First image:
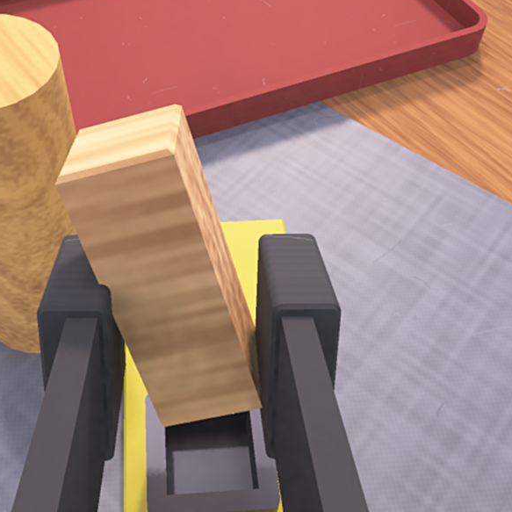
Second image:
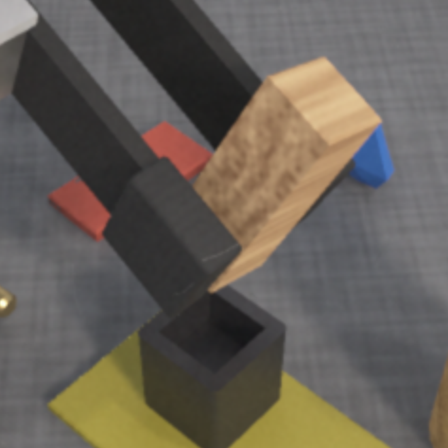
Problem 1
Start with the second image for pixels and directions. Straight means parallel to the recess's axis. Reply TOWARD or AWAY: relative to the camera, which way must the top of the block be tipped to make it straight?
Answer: AWAY

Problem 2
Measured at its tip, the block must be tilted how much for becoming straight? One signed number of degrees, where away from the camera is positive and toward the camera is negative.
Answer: -2°

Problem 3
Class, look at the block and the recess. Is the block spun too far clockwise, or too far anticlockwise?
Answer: clockwise

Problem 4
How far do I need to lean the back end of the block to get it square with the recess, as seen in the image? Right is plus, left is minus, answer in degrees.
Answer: -26°

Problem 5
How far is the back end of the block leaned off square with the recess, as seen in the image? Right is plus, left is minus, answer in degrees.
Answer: 26°

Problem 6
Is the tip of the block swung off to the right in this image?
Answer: No.
